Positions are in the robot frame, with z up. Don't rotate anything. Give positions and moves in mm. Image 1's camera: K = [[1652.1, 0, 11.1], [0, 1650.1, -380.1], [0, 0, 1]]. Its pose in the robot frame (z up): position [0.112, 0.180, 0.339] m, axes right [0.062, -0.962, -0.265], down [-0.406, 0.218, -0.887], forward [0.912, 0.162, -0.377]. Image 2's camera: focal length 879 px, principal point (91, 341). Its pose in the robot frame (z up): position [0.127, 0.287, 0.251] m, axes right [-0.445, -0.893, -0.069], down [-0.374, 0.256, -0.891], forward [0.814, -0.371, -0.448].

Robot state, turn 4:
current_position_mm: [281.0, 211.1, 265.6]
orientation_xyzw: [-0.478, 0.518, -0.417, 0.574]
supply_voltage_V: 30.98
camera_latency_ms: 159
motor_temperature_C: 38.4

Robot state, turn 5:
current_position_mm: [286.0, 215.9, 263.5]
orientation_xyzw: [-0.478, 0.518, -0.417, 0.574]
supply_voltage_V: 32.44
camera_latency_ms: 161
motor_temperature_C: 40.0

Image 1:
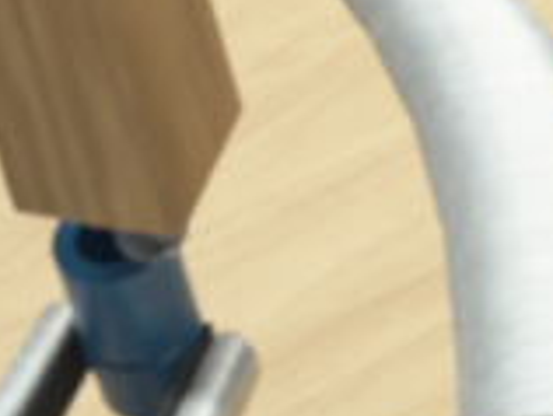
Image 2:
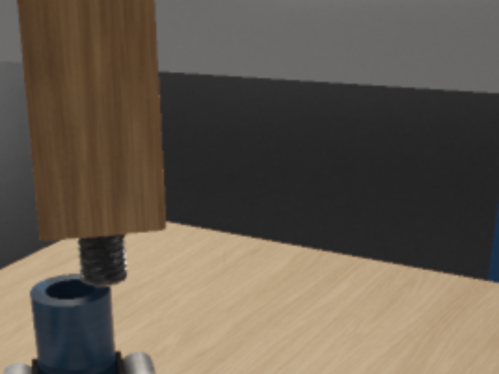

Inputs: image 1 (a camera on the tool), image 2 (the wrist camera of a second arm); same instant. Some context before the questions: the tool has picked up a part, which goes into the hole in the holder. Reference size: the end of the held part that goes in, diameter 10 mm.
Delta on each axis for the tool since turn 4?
[5.0, 4.8, -2.1]
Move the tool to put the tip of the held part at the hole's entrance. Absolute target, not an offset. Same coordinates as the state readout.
[289.2, 222.2, 261.6]
